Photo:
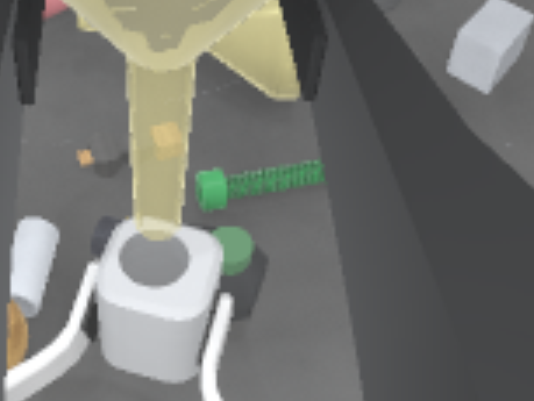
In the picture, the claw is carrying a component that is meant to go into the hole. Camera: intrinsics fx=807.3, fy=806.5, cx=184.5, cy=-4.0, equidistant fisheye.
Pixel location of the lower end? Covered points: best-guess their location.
(157, 222)

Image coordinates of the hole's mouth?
(154, 257)

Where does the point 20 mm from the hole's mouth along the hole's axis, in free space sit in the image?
(155, 205)

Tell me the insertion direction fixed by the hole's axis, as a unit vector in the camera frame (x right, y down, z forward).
[-0.04, 0.79, 0.61]

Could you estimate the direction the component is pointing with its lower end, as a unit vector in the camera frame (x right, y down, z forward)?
[-0.04, 0.79, 0.61]

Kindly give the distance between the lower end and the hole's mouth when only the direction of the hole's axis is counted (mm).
20.6 mm

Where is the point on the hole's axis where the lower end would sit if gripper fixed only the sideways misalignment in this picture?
(155, 203)

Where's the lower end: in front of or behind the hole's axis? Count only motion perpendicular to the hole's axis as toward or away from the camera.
In front

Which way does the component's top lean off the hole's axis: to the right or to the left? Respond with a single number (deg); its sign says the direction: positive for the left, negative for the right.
0
